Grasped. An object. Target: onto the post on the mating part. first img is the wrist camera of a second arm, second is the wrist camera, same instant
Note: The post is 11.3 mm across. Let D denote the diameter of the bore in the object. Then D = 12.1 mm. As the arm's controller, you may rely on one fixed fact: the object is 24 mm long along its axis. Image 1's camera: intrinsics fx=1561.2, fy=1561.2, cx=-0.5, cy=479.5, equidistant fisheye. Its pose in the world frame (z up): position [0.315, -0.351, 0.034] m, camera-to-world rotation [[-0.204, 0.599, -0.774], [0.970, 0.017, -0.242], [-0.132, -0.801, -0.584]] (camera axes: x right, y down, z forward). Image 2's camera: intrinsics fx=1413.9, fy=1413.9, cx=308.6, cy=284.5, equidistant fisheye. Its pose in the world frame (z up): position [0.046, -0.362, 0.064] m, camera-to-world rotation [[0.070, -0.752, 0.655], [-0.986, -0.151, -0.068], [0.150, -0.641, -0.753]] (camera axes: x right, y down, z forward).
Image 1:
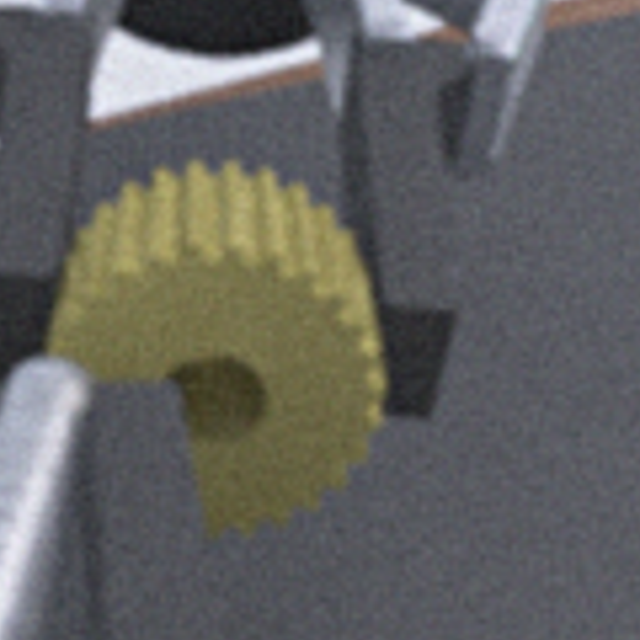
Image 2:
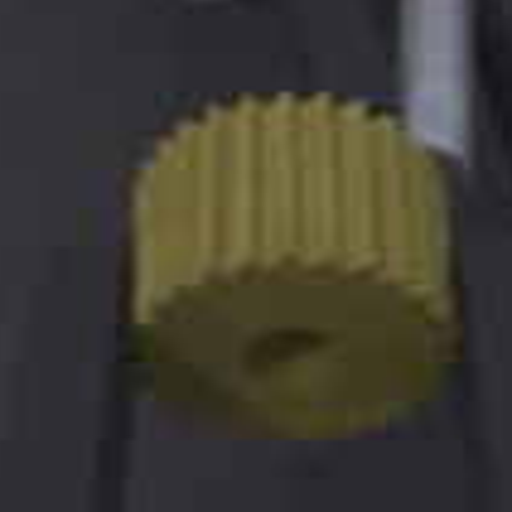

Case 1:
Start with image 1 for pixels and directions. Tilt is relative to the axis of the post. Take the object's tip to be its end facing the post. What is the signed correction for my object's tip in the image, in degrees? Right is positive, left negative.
-5.7°
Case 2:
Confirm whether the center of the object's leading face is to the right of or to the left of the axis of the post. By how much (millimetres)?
16.8 mm right
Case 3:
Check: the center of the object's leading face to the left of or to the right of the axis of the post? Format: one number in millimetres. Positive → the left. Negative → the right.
-16.8
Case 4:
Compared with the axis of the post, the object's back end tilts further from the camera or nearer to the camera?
further
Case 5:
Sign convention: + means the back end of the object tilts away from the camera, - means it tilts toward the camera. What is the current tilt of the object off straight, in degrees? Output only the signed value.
+8.5
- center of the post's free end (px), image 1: [57, 400]
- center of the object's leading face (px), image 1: [213, 400]
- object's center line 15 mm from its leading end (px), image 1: [213, 337]
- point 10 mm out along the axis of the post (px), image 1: [75, 348]
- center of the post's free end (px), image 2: [428, 181]
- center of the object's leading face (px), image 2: [291, 201]
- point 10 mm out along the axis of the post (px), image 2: [424, 235]
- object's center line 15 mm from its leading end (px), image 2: [292, 297]
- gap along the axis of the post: 5.0 mm
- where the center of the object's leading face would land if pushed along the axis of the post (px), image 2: [296, 175]
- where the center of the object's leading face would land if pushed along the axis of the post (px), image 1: [207, 427]
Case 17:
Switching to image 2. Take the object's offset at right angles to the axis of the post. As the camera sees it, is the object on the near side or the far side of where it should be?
the far side
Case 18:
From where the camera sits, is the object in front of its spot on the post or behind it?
behind
